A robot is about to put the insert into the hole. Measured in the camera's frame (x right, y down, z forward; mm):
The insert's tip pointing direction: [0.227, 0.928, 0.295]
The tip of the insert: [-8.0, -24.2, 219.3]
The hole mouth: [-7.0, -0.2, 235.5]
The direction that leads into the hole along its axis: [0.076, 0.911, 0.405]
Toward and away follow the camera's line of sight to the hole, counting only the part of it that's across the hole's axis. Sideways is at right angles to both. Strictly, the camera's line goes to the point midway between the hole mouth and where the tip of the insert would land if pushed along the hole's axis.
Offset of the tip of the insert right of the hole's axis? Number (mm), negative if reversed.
0.9

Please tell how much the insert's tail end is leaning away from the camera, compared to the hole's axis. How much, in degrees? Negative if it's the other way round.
7

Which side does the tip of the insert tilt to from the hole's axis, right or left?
Right

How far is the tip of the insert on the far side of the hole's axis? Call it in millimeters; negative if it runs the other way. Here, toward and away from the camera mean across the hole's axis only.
-5.2
